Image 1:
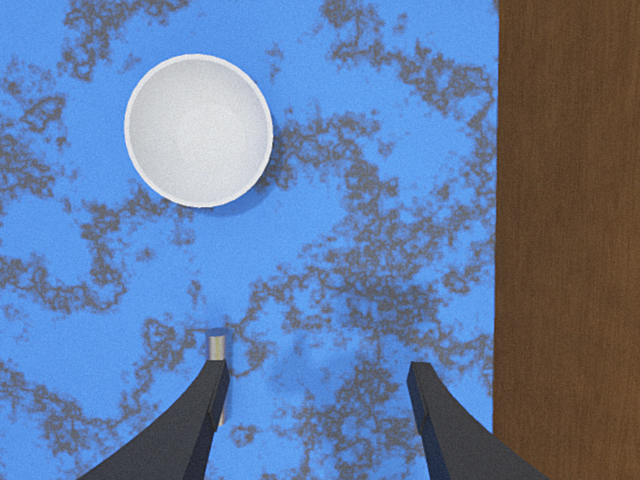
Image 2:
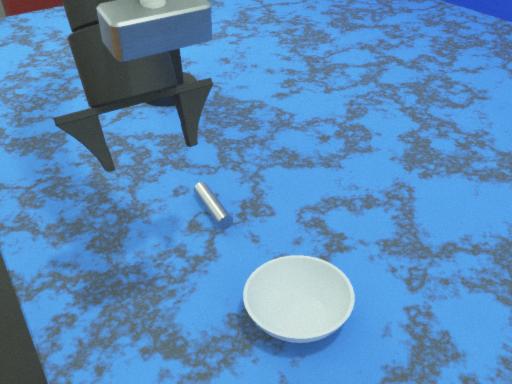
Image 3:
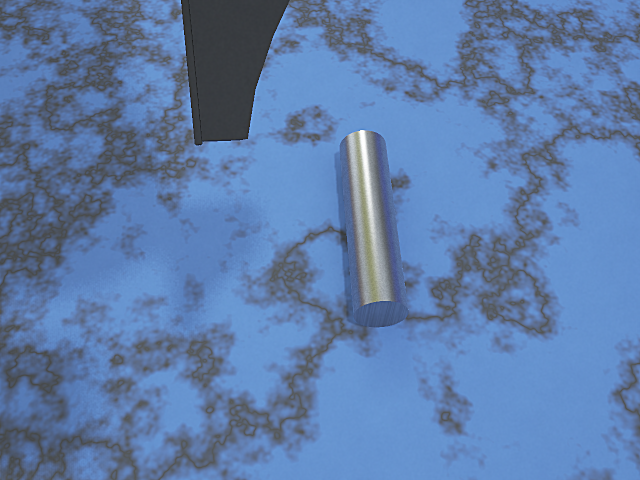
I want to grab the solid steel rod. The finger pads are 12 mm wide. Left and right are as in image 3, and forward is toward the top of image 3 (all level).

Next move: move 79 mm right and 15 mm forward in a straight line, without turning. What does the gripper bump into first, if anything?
Nothing
